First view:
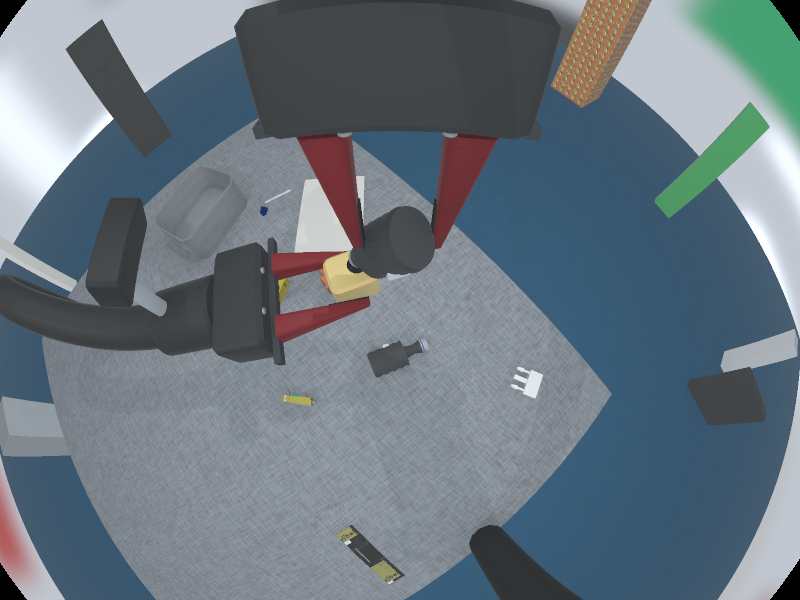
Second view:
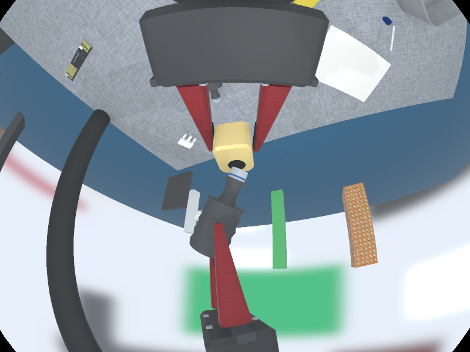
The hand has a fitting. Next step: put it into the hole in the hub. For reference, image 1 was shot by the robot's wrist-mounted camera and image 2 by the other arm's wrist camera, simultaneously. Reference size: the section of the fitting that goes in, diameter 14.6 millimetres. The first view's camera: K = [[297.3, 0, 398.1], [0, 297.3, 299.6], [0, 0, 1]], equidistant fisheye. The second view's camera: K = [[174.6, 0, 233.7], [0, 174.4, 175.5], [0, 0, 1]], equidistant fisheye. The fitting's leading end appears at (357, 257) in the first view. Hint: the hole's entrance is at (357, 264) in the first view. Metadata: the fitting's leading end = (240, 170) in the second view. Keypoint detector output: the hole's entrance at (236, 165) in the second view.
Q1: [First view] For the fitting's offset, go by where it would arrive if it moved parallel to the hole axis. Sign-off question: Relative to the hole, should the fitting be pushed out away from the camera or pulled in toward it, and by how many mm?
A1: In toward the camera, 2.8 mm
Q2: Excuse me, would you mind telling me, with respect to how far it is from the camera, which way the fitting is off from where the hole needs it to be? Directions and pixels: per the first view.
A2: Too far from the camera
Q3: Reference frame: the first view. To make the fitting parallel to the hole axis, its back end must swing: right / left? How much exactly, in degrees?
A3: Left, 22°
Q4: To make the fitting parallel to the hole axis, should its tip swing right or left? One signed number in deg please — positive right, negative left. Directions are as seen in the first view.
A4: 22
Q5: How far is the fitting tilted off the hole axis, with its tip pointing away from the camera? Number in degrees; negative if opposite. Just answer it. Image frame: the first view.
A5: 27
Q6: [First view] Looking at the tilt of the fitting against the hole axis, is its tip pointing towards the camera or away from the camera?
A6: Away
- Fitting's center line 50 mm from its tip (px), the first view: (389, 246)
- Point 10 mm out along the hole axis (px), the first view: (355, 257)
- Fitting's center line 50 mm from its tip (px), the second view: (217, 223)
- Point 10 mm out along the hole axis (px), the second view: (236, 175)
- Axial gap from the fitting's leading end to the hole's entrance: 0.0040 m
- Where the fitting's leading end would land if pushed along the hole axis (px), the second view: (240, 166)
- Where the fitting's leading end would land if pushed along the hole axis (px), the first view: (358, 260)
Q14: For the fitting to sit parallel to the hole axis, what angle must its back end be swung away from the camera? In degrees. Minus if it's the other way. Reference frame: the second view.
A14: -25
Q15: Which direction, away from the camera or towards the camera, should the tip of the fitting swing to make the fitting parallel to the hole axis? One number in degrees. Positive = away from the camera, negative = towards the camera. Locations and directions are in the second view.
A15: 25
